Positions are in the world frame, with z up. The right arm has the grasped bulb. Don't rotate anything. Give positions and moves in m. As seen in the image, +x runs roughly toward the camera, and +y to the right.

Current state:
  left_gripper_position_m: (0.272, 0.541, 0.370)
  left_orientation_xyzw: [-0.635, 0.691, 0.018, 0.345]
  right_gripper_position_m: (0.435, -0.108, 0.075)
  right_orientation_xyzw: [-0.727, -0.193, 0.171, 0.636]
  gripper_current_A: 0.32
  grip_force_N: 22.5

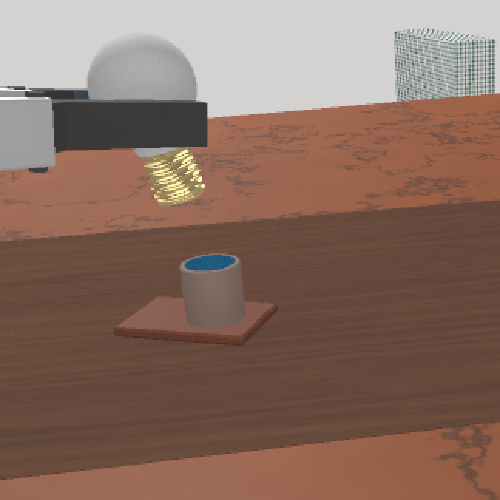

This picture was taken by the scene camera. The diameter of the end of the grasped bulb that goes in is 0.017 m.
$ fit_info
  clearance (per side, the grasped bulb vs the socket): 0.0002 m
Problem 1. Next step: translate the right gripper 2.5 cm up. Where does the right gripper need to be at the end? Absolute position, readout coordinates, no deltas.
(0.435, -0.108, 0.100)
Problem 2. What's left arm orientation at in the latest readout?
[-0.635, 0.691, 0.018, 0.345]
